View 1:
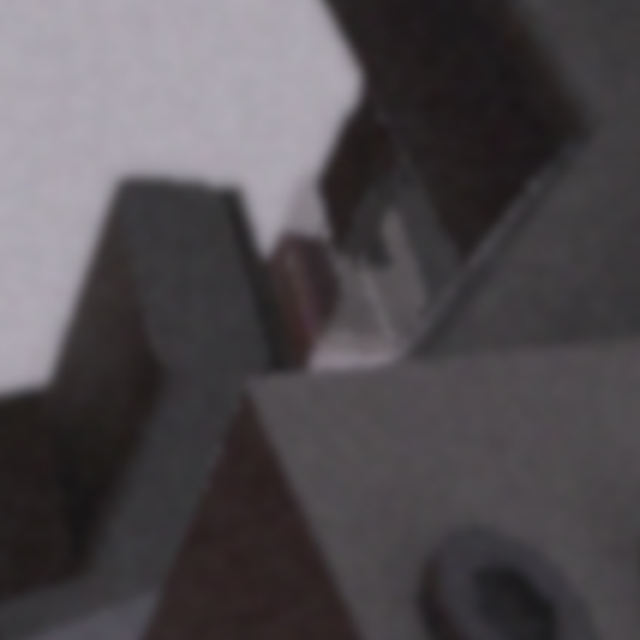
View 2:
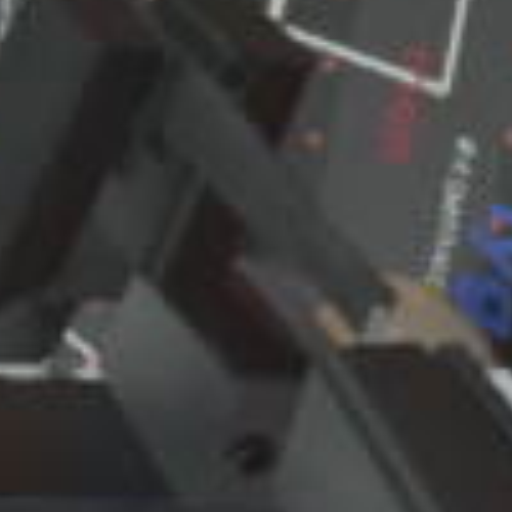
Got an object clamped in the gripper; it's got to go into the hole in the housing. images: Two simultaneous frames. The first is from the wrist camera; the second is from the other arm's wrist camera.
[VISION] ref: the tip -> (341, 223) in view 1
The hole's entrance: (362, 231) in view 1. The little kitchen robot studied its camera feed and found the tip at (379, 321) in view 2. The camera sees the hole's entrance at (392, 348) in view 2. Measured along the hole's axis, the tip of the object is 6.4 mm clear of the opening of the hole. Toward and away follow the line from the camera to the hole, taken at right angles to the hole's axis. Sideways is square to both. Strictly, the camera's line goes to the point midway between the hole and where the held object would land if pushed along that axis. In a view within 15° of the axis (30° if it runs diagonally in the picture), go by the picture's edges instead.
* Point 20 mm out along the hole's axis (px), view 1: (449, 38)
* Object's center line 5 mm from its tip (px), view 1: (362, 176)
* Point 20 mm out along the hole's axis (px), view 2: (243, 176)
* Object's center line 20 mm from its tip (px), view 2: (240, 165)
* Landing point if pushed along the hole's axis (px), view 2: (432, 381)
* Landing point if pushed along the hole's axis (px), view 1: (315, 281)
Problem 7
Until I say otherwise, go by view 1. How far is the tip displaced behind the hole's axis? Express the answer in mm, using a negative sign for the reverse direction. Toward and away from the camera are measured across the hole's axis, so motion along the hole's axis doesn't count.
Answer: -5.7
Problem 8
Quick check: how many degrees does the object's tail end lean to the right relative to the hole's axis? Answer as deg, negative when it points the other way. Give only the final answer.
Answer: 0
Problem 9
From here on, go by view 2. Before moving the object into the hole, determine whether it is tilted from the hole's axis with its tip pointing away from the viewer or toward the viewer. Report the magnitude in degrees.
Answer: 1 degree toward
